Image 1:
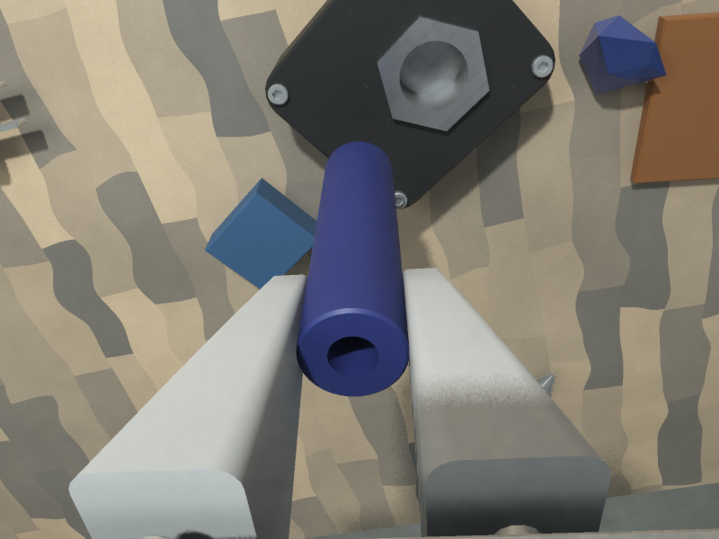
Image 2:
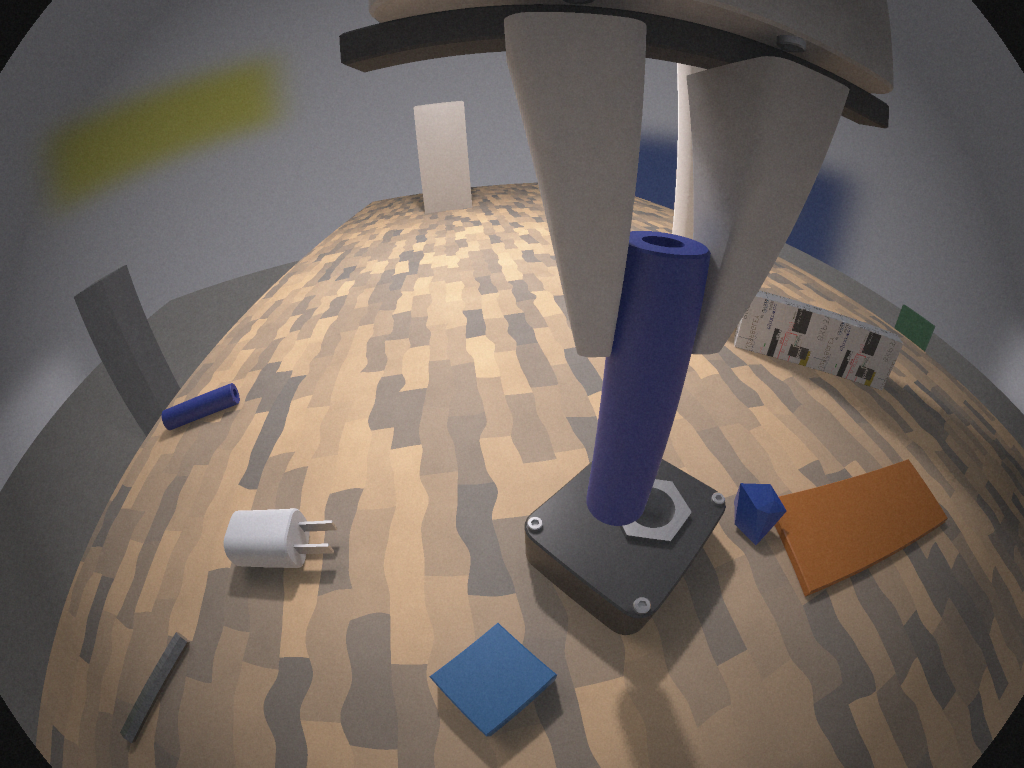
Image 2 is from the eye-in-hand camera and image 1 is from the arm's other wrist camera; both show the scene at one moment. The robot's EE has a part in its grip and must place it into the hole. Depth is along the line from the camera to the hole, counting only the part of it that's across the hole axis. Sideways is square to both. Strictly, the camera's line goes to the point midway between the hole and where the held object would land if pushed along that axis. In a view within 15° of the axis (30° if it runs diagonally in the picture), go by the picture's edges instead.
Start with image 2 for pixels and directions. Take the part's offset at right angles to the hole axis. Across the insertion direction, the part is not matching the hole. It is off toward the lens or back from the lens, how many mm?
Toward the lens, 25 mm.
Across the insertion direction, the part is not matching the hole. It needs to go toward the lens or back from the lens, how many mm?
Back from the lens, 25 mm.
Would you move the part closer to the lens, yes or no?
No
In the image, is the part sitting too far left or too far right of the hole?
Left
